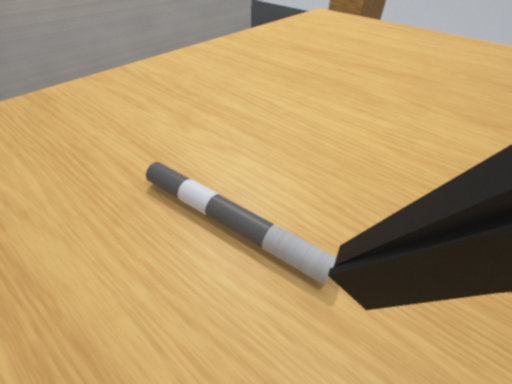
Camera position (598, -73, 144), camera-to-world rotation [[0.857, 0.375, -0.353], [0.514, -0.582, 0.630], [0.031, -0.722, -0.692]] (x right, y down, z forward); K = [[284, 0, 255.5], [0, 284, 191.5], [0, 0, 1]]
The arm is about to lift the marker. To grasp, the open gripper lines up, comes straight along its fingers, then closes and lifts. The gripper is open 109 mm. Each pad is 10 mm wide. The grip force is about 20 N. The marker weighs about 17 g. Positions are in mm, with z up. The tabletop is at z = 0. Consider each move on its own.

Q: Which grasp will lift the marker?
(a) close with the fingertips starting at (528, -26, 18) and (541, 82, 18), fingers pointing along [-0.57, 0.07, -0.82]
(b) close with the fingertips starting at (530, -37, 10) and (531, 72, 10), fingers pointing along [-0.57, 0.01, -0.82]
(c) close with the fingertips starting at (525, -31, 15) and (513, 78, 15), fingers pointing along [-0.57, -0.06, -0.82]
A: (b)
